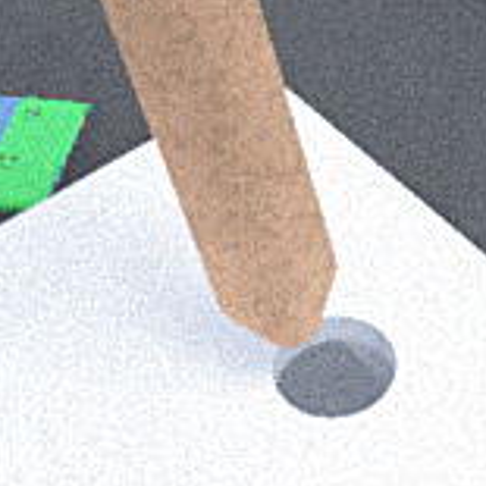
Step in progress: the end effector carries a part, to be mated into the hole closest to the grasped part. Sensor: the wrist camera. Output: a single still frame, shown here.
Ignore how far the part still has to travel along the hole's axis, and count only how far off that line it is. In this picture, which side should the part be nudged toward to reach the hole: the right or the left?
It should be nudged toward the right.

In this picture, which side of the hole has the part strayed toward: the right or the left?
It has strayed toward the left.

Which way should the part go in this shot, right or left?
It should go right.

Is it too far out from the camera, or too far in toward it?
Too far out from the camera, 1.9 mm.

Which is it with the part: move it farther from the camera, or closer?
Move it closer to the camera, 1.9 mm.

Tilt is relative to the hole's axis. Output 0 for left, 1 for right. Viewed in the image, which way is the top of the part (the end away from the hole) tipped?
0

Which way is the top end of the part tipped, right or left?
It's tipped left.

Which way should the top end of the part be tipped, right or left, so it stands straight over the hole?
It should be tipped right.
